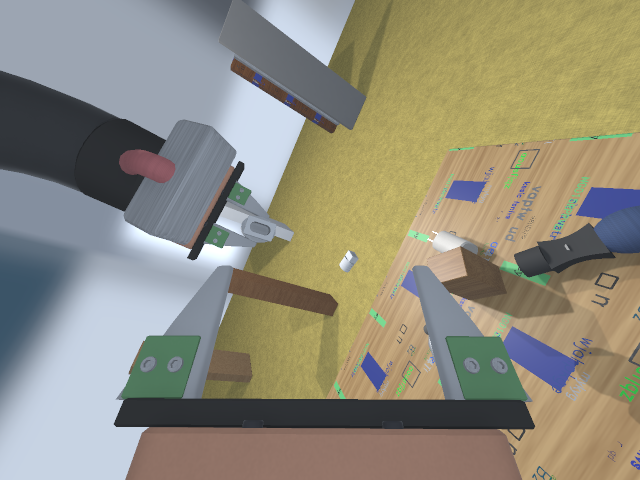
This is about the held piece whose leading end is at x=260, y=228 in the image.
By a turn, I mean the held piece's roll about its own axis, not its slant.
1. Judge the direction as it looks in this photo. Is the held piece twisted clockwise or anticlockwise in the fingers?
Anticlockwise

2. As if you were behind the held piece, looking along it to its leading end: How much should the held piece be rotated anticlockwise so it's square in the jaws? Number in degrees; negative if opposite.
8
